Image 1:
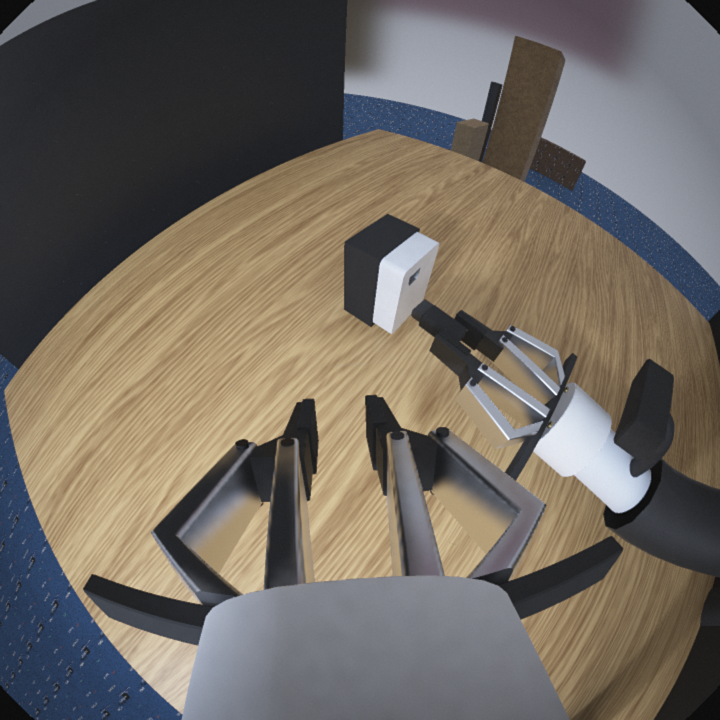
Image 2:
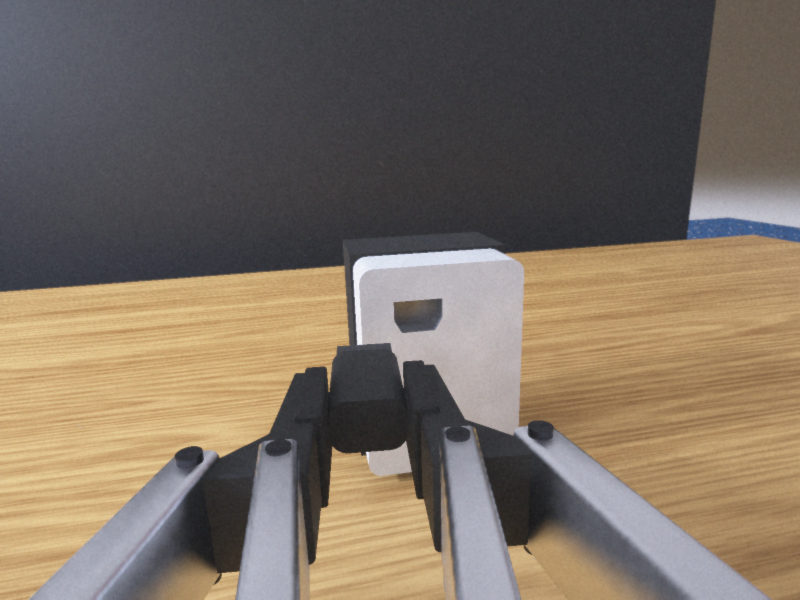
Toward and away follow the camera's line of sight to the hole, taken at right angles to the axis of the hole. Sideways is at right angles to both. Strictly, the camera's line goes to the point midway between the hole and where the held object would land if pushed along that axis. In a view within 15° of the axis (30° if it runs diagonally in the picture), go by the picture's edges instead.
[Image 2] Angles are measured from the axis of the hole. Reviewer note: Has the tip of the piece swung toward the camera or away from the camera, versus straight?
The tip has swung 2° away from the camera.
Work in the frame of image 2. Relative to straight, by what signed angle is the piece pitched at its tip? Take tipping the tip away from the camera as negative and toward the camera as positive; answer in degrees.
-2°
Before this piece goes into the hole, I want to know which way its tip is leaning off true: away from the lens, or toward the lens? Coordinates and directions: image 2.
Away from the lens
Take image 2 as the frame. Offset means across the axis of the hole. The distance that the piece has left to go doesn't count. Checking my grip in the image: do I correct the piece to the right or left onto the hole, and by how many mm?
Right, 21.5 mm
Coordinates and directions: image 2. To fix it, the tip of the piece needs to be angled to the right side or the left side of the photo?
It needs to be angled to the left side.
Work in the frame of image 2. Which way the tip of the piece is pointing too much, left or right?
It points too much to the right.
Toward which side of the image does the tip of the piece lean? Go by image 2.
Right
